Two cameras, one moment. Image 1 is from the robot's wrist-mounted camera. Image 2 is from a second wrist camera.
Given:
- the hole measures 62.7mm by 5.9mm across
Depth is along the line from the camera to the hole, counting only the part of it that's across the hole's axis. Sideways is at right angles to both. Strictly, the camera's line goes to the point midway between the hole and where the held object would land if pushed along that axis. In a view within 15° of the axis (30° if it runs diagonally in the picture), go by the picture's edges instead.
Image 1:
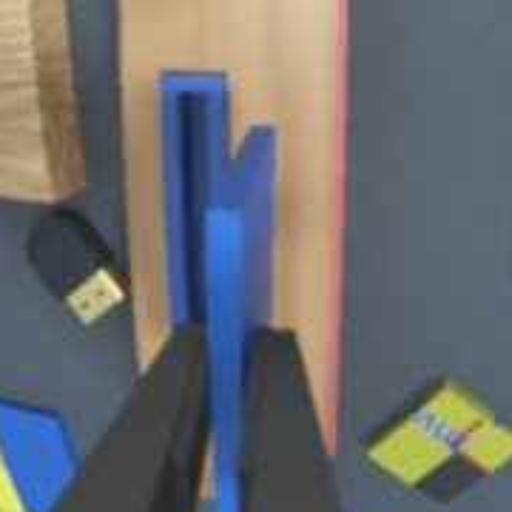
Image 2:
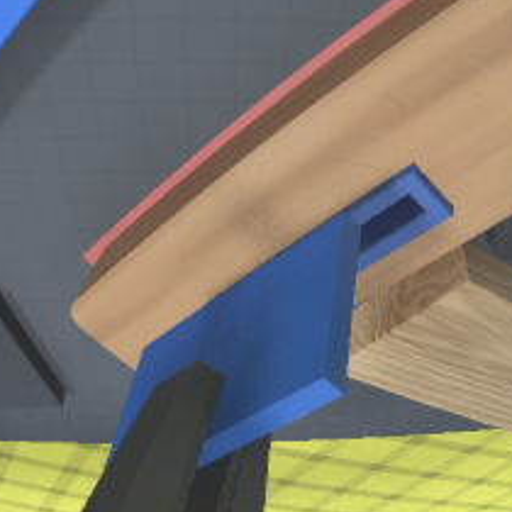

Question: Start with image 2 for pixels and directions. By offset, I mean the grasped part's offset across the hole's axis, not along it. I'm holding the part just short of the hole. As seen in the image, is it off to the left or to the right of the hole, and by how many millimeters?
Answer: To the left, 14.2 mm
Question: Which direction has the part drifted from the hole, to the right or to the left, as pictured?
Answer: It has drifted to the left.
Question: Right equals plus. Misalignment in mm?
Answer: -14.2 mm
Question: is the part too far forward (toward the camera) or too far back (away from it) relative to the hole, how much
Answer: too far forward, 8.3 mm
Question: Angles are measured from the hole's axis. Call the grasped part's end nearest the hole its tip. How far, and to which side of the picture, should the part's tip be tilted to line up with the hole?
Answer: 3° to the right
